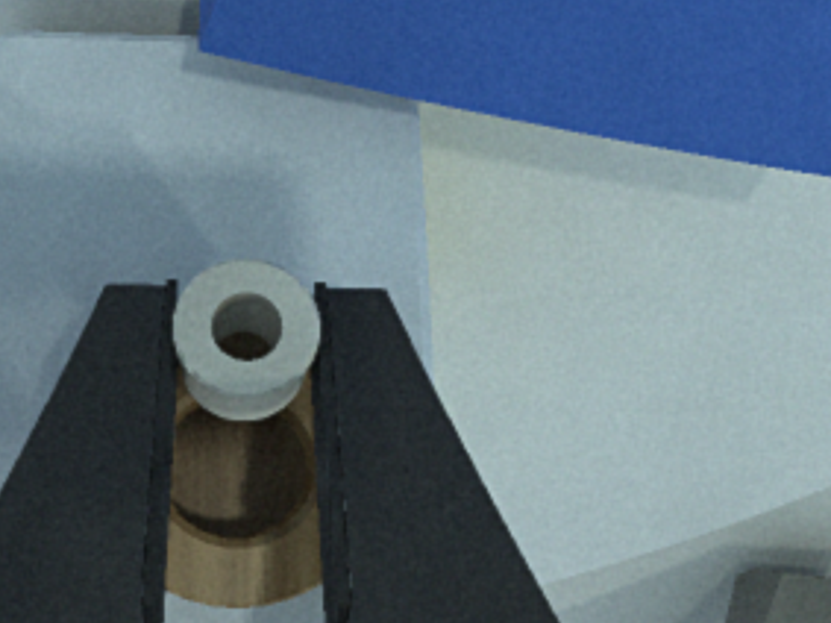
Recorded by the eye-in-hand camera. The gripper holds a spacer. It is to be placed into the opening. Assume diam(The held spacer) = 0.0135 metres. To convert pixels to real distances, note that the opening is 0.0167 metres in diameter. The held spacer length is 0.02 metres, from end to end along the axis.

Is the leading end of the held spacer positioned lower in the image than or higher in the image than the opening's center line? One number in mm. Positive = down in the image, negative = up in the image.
-11.4
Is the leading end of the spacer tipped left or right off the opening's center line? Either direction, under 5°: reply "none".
none
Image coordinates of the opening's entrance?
(237,463)
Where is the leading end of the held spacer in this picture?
(243,360)
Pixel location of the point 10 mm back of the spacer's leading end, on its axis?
(244,344)
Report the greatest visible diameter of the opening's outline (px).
158
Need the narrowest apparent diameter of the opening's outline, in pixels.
150
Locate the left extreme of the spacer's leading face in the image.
(180,359)
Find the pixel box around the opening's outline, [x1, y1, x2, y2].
[158, 389, 316, 538]
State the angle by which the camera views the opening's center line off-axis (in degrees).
2.7
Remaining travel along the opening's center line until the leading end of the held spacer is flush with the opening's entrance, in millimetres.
Hard to tell when looking along the axis: about 0 to 5 mm. A side view would help.
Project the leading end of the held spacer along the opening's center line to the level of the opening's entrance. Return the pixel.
(243,361)
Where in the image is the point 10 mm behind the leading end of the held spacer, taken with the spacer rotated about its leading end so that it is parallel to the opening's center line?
(247,348)
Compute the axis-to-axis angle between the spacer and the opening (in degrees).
2.3
